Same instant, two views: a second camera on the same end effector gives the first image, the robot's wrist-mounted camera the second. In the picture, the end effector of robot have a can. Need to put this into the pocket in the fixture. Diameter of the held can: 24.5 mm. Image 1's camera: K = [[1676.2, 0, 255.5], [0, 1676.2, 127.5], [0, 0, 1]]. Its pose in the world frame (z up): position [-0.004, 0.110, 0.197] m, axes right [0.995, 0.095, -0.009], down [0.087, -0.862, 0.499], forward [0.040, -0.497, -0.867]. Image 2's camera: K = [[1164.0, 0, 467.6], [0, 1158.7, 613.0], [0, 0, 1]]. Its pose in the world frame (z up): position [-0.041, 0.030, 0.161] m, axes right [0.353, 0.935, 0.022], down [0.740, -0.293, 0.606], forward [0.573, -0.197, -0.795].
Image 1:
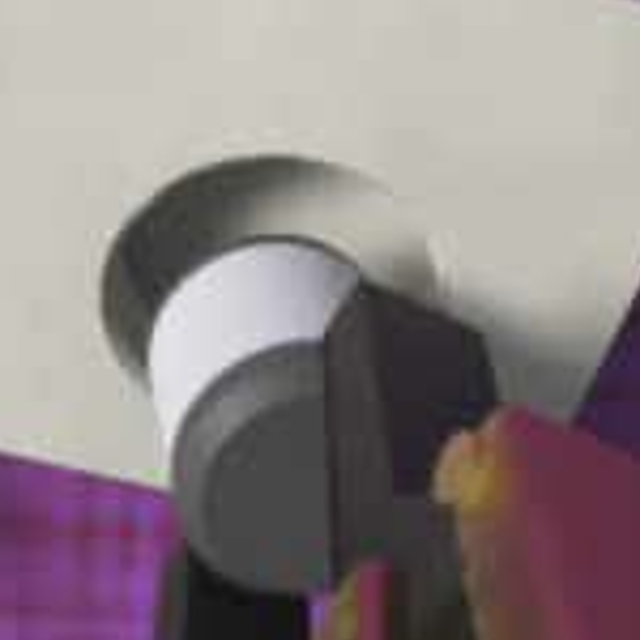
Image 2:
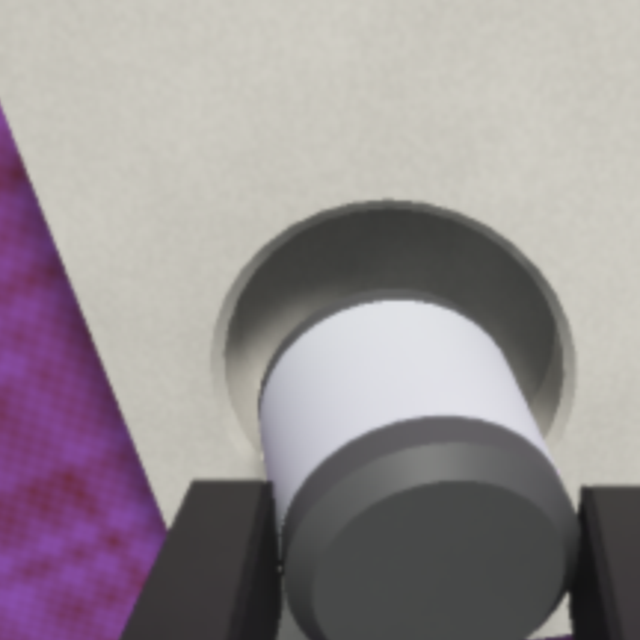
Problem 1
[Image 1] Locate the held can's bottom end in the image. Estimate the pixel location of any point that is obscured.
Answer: (264, 332)

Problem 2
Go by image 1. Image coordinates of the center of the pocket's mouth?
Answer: (274, 304)

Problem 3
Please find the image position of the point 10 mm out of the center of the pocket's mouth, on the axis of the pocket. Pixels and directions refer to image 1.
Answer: (274, 363)

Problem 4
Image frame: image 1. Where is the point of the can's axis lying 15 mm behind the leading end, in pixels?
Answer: (289, 409)

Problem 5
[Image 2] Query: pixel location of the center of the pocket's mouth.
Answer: (394, 383)

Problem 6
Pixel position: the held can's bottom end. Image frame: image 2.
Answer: (382, 395)

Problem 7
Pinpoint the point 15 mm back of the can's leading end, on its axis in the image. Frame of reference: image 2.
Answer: (409, 483)

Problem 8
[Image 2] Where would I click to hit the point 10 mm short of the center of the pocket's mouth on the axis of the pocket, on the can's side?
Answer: (391, 430)

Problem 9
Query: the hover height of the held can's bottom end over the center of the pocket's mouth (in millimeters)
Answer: 4 mm

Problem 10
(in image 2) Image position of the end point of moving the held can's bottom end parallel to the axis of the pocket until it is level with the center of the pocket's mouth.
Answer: (384, 377)

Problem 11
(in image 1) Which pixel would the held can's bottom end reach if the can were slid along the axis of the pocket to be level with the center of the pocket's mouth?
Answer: (264, 309)

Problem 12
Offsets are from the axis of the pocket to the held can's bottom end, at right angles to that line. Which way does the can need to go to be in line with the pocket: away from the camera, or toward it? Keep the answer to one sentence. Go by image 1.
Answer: It needs to go toward the camera.

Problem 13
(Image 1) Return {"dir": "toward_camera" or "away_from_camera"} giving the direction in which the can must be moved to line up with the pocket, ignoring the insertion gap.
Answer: {"dir": "toward_camera"}

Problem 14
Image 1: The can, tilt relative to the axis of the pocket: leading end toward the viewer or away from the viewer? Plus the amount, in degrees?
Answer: away, 8°

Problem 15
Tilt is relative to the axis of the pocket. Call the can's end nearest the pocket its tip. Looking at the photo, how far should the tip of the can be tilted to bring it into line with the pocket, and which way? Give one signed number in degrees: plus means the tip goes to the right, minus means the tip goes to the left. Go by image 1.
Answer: 9°

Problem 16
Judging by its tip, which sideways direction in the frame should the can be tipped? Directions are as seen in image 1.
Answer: Right

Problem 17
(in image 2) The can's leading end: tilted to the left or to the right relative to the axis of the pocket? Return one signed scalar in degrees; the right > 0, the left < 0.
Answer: -11

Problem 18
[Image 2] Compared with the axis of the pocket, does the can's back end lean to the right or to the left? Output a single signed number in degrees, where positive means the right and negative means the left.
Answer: +11
